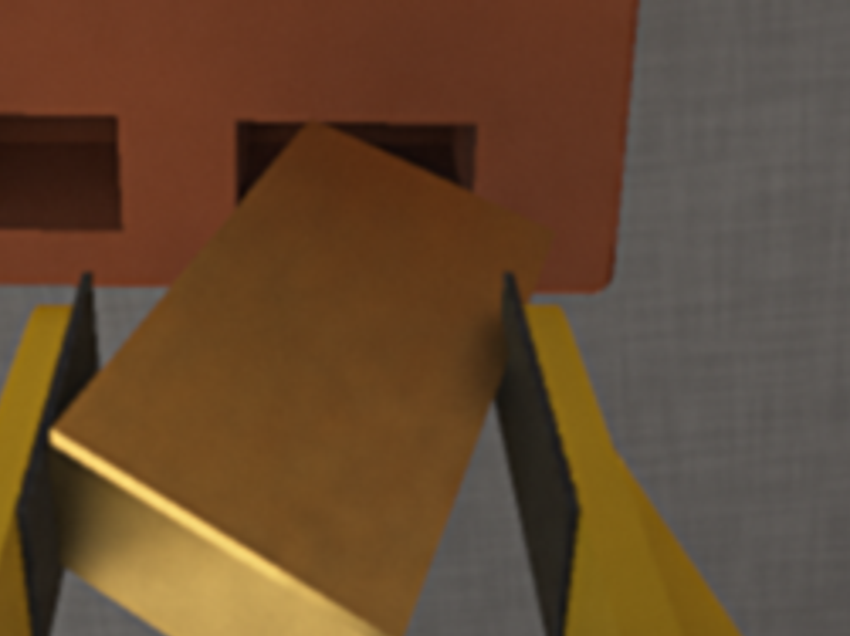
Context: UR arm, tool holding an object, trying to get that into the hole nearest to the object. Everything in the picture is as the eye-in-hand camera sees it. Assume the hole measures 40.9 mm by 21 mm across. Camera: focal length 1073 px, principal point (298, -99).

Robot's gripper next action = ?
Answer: Tilt the object's rear end 24° right and 3° toward the camera, pivoting on its leading end. Twist it 14° counterclockwise, as seen from its rear end. Shift the object 0.0089 m left and 0.0051 m away from the camera. Then push it straight in.
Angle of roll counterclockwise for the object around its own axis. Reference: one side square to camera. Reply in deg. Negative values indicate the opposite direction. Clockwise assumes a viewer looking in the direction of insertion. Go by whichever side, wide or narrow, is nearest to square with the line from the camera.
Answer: +9
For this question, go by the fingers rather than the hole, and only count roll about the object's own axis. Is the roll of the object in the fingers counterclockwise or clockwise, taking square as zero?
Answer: clockwise
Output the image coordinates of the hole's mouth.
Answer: (355, 178)
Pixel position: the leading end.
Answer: (414, 218)
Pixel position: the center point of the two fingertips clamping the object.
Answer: (298, 336)
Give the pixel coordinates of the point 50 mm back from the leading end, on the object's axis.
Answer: (264, 478)
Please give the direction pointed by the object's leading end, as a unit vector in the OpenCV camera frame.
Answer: [0.42, -0.33, 0.85]
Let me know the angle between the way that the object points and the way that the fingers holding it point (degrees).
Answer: 25°
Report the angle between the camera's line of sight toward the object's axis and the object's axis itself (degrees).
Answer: 41°
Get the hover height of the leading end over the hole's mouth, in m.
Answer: 0.0219 m
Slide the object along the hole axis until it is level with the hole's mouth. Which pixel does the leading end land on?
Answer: (404, 146)
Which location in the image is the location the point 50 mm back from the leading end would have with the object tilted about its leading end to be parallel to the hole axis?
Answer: (453, 481)
